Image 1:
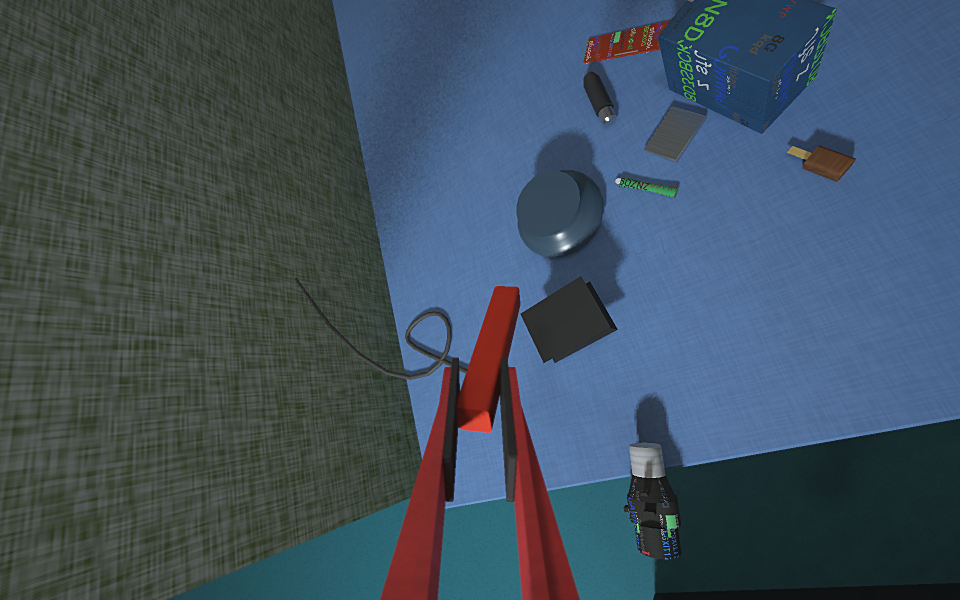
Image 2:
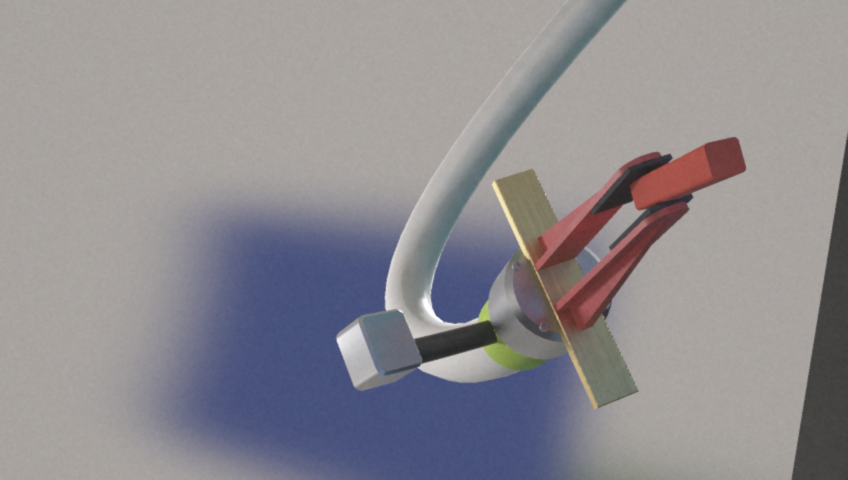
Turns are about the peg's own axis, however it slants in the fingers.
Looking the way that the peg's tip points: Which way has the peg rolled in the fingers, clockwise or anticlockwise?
anticlockwise
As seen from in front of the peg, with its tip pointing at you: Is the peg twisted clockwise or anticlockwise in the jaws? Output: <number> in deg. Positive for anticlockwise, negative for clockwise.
-8
